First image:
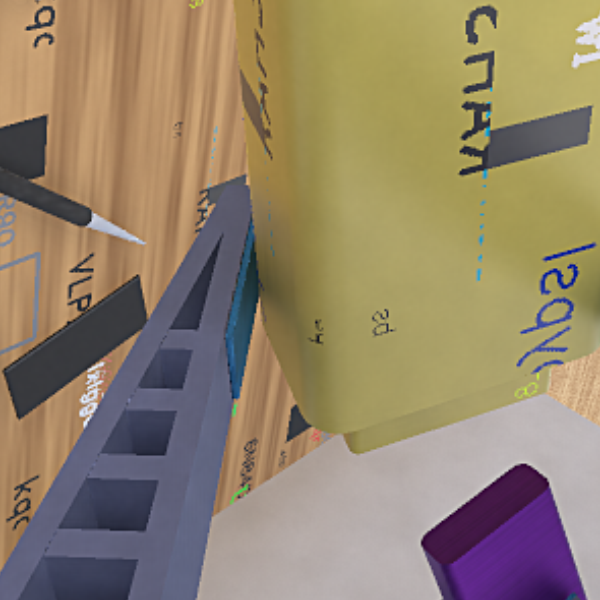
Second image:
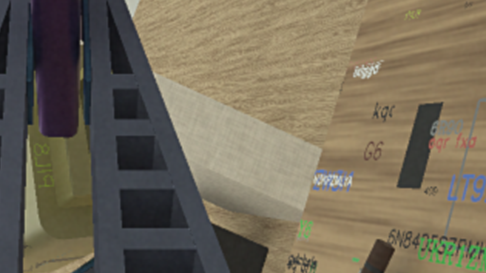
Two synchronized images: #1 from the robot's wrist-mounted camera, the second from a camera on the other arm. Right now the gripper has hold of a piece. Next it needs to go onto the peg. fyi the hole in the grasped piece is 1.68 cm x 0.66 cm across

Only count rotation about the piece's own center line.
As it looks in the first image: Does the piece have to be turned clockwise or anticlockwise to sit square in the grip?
clockwise

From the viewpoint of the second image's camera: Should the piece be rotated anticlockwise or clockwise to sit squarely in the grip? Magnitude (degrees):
25° anticlockwise

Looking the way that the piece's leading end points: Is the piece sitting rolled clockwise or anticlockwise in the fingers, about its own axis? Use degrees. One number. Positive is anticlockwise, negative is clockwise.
+25

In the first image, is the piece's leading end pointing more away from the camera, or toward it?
away

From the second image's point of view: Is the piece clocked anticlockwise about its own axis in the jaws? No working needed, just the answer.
no
